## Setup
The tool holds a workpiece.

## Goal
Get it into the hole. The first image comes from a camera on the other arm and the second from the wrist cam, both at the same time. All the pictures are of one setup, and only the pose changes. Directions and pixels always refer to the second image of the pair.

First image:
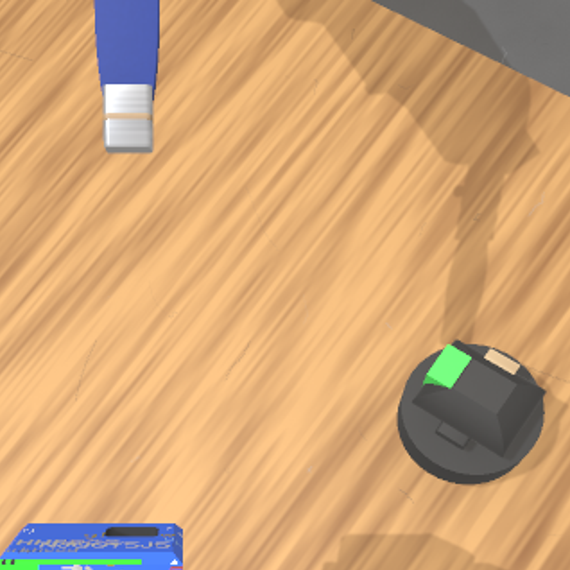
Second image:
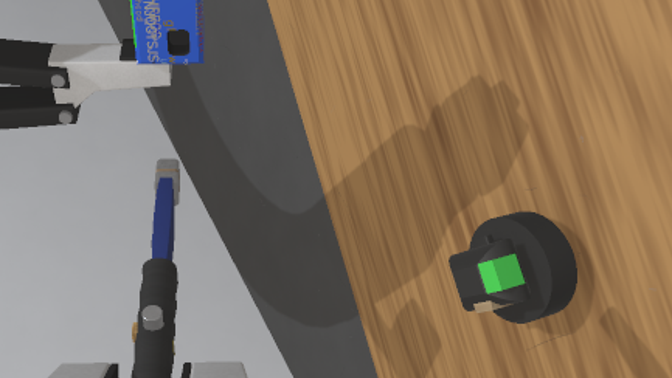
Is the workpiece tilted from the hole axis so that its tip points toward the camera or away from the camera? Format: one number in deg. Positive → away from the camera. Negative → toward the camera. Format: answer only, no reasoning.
0
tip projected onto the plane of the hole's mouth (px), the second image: (178, 42)

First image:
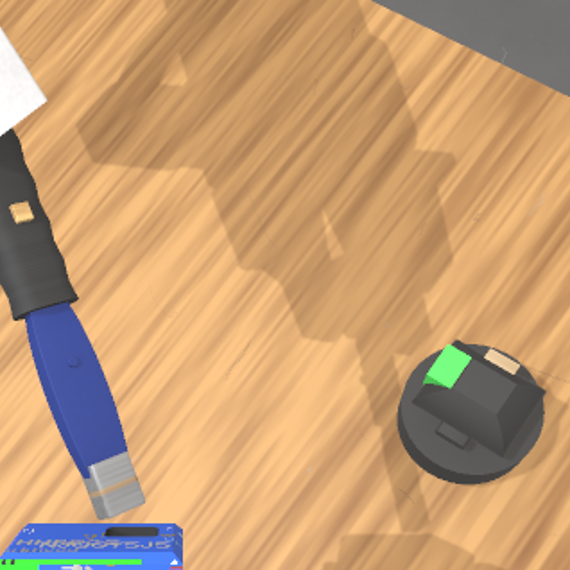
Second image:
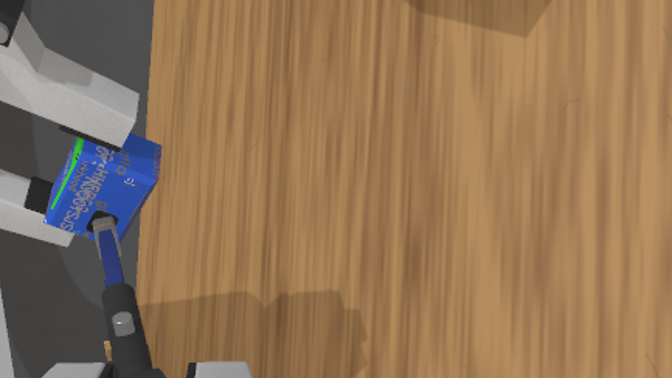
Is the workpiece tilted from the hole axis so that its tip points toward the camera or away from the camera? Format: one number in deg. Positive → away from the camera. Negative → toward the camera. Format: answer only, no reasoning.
19
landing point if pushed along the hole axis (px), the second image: (106, 220)

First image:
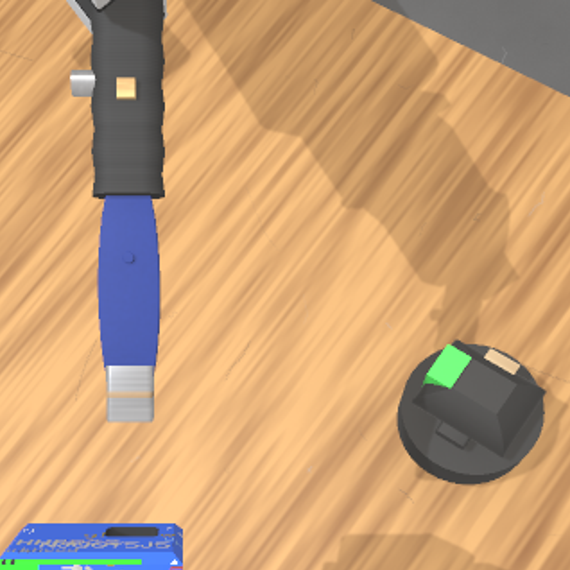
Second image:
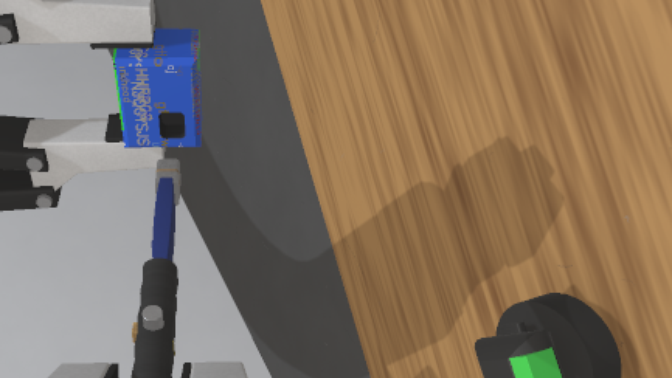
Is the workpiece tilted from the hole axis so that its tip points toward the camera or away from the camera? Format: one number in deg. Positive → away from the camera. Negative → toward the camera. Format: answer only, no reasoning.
0
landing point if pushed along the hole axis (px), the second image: (172, 125)

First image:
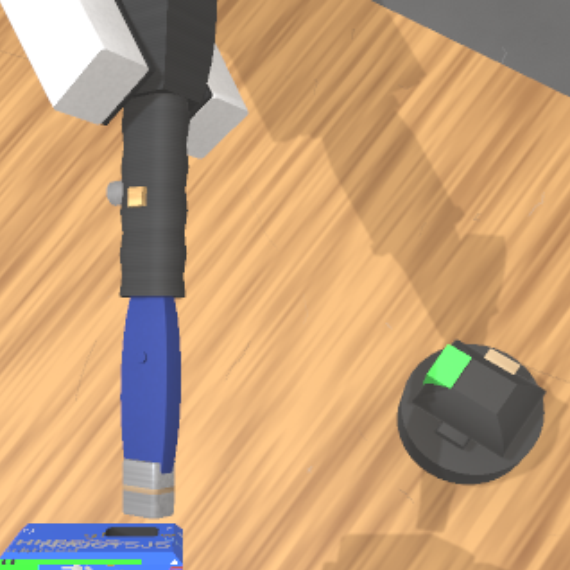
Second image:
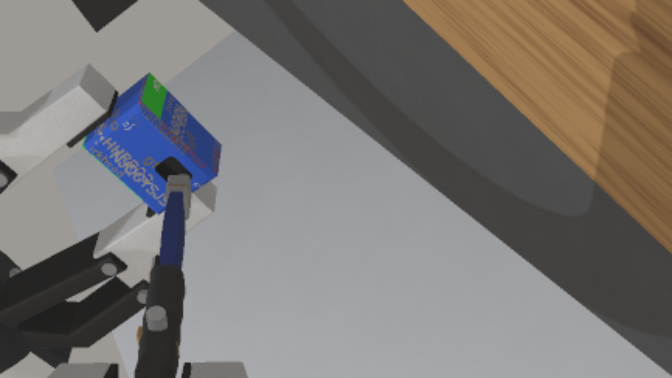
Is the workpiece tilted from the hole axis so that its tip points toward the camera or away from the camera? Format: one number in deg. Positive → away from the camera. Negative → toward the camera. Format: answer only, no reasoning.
0
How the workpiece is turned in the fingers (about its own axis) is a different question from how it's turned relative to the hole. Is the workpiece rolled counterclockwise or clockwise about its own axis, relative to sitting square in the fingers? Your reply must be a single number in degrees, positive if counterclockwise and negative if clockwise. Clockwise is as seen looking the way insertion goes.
2
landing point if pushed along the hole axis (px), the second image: (181, 179)

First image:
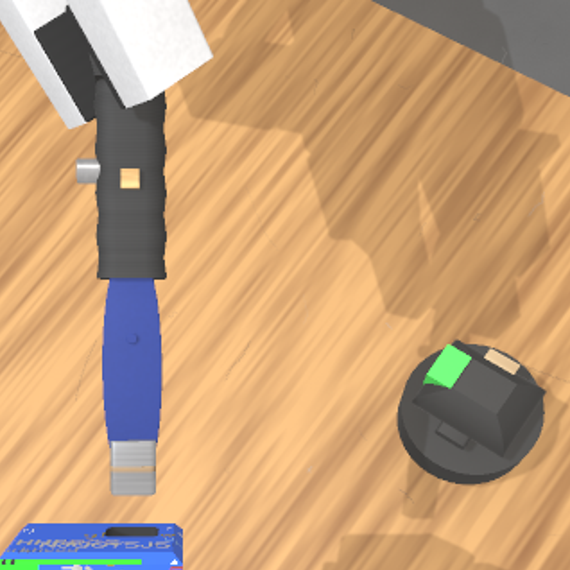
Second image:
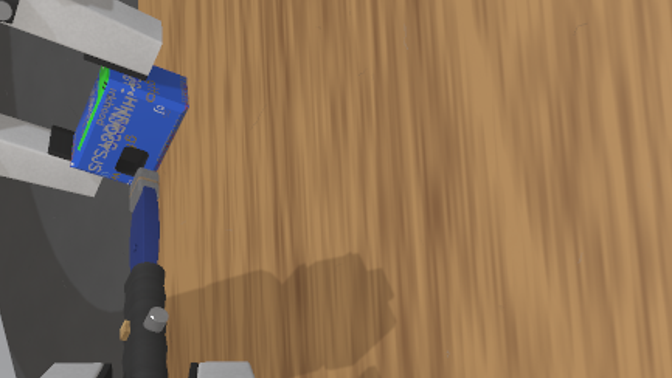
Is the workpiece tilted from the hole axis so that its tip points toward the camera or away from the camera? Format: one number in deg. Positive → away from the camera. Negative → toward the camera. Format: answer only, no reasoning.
0
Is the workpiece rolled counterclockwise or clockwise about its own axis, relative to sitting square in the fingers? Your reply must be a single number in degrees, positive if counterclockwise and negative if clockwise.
-24
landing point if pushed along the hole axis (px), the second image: (144, 166)
